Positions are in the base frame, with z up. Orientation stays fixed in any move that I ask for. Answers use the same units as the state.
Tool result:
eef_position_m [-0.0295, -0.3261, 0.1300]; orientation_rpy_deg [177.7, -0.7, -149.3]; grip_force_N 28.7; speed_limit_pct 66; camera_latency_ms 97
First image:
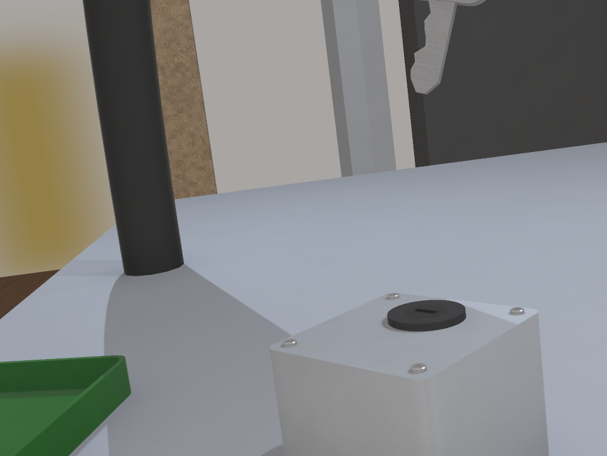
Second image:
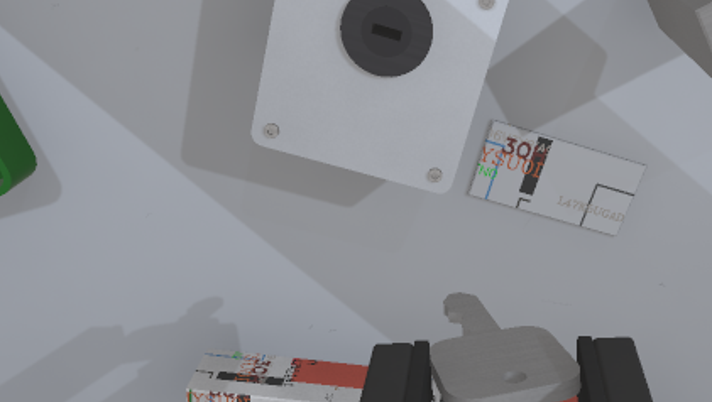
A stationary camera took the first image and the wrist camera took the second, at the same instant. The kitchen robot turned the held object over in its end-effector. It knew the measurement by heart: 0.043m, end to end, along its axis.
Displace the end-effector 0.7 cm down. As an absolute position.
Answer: [-0.0295, -0.3261, 0.1230]
